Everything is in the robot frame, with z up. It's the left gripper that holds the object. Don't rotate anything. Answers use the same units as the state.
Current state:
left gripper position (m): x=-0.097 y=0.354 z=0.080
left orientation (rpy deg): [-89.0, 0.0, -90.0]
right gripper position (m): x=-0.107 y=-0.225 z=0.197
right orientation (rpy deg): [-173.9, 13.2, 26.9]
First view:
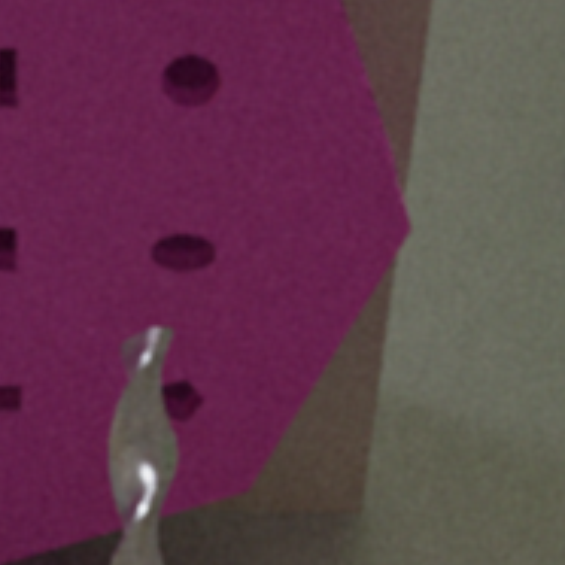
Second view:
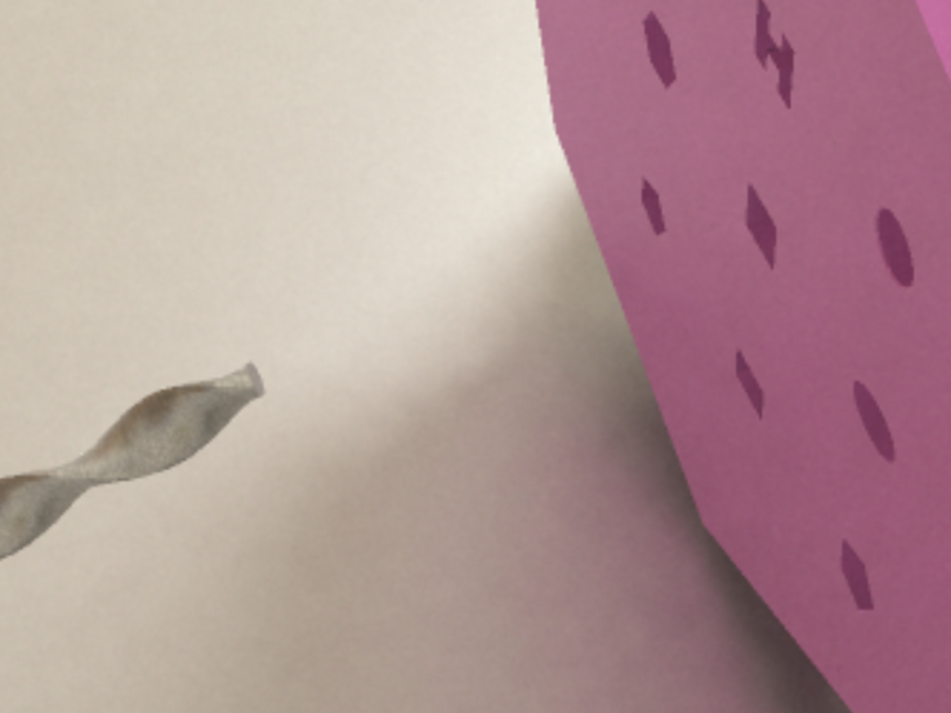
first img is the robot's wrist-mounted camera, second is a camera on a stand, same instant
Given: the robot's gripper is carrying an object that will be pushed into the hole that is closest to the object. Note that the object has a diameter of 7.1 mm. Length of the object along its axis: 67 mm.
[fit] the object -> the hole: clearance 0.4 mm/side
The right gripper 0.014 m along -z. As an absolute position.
x=-0.107 y=-0.225 z=0.183
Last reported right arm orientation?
[-173.9, 13.2, 26.9]
